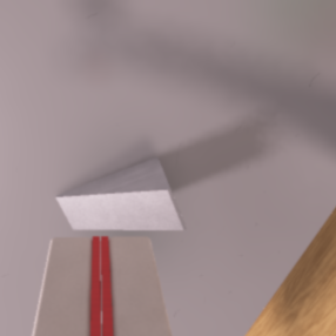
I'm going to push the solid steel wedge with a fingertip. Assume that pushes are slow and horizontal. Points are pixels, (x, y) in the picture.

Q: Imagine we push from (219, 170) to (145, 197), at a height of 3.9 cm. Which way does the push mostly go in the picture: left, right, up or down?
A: left

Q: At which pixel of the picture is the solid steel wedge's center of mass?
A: (130, 199)

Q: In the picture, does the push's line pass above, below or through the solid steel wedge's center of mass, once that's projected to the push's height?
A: Above it

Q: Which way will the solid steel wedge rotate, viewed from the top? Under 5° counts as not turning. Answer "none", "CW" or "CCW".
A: CCW
